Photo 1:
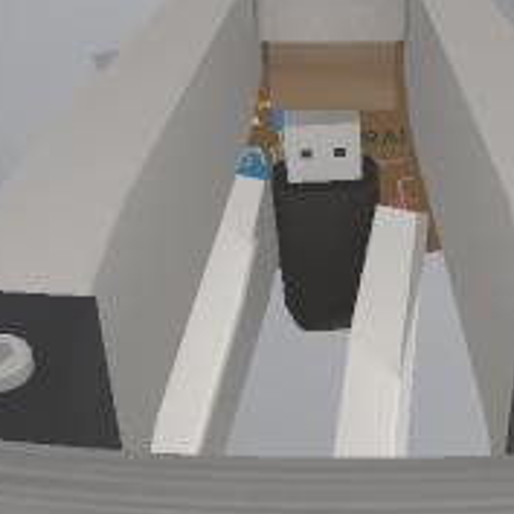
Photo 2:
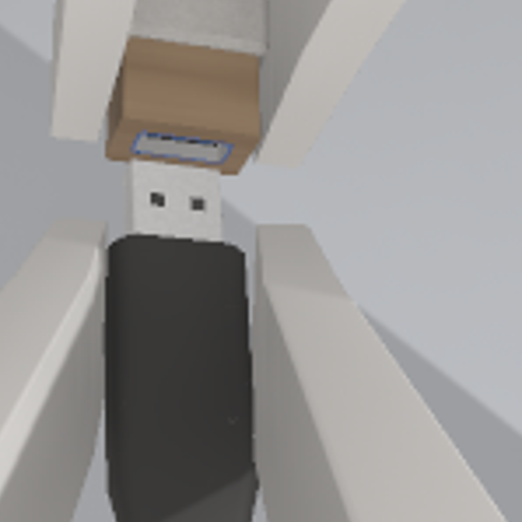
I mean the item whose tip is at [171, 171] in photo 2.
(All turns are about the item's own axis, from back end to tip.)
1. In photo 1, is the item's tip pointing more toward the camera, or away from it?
toward

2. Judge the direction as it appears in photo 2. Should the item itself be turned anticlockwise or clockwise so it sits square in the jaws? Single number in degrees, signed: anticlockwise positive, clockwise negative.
18
